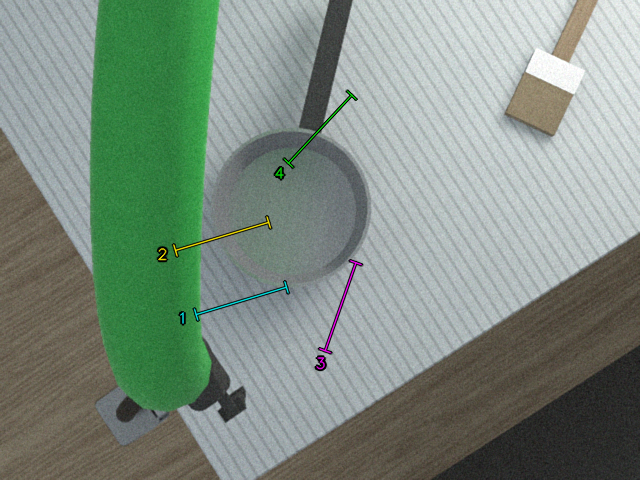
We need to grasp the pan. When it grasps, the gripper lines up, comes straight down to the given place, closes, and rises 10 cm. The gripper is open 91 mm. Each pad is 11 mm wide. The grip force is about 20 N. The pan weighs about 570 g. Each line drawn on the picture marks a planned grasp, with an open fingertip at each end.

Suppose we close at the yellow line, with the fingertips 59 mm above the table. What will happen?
The fingers miss it, and close on air.
